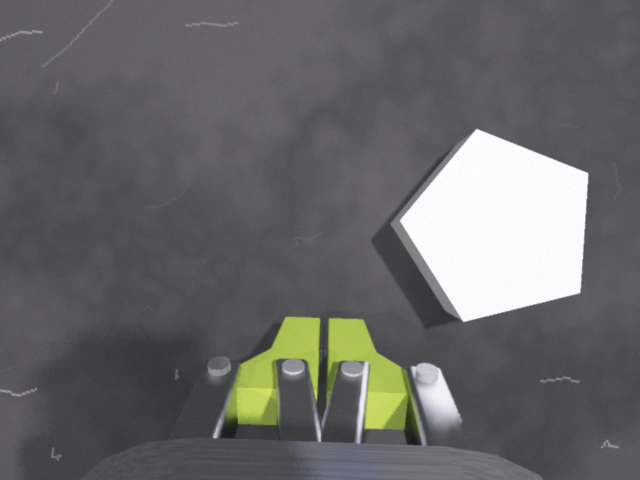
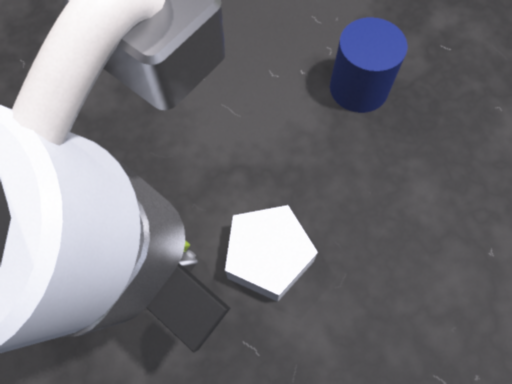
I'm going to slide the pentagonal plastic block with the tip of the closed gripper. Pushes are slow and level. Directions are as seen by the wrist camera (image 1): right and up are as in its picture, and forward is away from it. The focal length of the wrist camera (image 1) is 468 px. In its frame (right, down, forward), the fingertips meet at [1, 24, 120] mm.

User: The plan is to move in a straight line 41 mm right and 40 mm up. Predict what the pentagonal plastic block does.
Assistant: It slides, and turns clockwise by about 35° (seen from above).

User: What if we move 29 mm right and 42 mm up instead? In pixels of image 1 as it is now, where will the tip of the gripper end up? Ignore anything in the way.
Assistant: [438, 168]

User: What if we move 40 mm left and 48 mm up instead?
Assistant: [167, 148]
